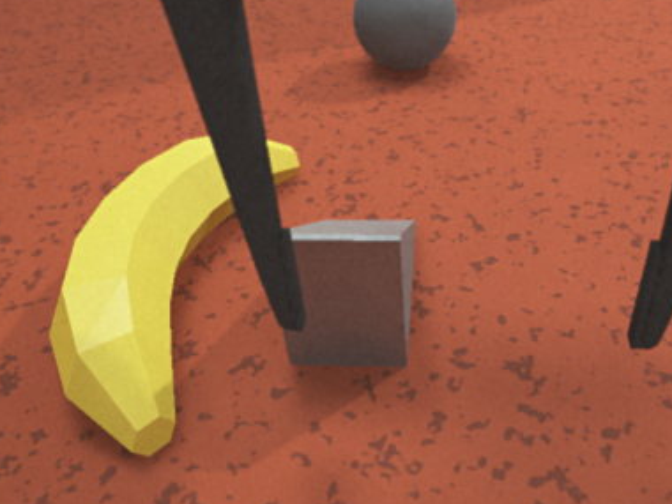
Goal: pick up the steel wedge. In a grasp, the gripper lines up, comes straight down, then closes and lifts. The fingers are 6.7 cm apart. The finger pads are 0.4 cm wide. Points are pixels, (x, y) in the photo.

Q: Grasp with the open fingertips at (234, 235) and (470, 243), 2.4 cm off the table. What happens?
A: It's held firmly, and lifts cleanly.
